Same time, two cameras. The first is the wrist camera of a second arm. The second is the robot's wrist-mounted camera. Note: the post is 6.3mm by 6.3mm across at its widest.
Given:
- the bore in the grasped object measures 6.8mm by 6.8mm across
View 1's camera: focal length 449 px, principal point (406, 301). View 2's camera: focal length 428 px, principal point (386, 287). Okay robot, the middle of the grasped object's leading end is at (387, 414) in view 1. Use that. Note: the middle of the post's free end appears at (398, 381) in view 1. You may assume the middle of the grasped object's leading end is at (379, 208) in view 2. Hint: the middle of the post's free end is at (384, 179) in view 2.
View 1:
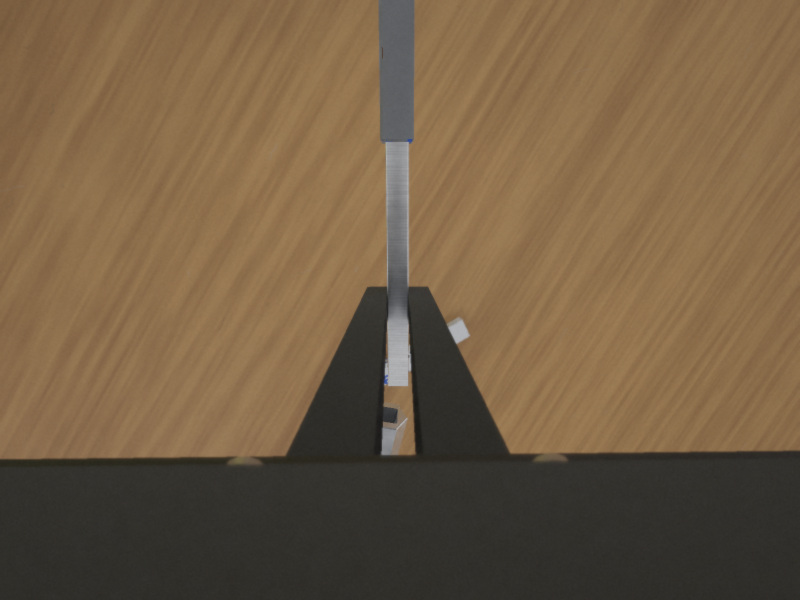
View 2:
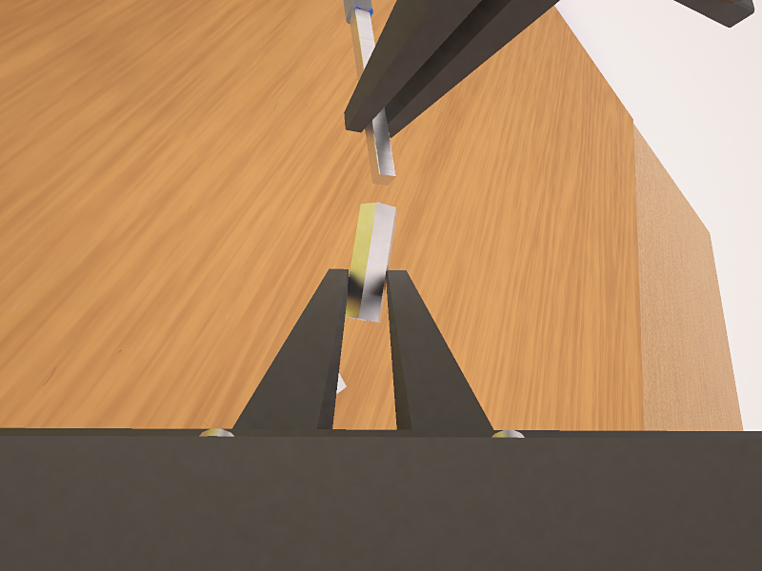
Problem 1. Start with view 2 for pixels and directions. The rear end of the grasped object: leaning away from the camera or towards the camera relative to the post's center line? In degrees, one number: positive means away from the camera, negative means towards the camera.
8
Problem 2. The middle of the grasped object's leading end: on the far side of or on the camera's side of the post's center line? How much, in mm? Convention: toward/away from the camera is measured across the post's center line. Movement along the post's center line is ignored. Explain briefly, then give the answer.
View 2: leading end at (379, 208), post at (384, 179)
View 1: leading end at (387, 414), post at (398, 381)
Let g be the gap along the axis, d the offset away from view 2's camera, and s the offset to the right in view 2
s ≈ -2.9 mm
In view 2 it looks 8.8 mm out along the axis: 0.87 g + 0.49 d + 0.01 s = 8.8
In view 1 it looks 10.4 mm out along the axis: 0.91 g - 0.36 d + 0.2 s = 10.4
Solving: g = 11.3 mm, d = -2.0 mm
Final answer: camera's side, 2.0 mm
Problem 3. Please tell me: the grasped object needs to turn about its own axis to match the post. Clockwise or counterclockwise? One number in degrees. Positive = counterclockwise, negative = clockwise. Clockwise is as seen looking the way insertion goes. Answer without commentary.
-1
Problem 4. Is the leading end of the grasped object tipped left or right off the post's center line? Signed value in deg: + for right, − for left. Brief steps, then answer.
Leading end at (379, 208)
30 mm back along its center line: (365, 296)
If it were straight, that would be at (391, 293)
The difference has a component of 27.0 px left
At about 3.1 px/mm, that's 27.0 / 3.1 = 8.7 mm
Its rear end leans asin(8.7 / 30) = 17° that way, so its leading end points right
Final answer: 17
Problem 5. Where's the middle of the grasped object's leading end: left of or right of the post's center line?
left
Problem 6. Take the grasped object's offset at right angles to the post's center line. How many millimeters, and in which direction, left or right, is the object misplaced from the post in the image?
2.9 mm, left
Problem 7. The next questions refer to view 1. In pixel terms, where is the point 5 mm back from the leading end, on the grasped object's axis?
(384, 425)
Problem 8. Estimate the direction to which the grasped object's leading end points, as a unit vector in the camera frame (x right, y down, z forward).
[0.19, -0.85, -0.49]
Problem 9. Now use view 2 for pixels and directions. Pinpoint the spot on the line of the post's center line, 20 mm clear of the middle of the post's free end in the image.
(392, 233)
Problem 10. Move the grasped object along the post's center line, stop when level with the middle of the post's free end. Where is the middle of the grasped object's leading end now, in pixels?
(375, 178)
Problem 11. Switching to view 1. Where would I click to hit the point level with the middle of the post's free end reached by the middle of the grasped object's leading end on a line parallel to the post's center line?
(386, 382)
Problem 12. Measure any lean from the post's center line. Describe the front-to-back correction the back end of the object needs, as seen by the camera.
Leaning toward the camera
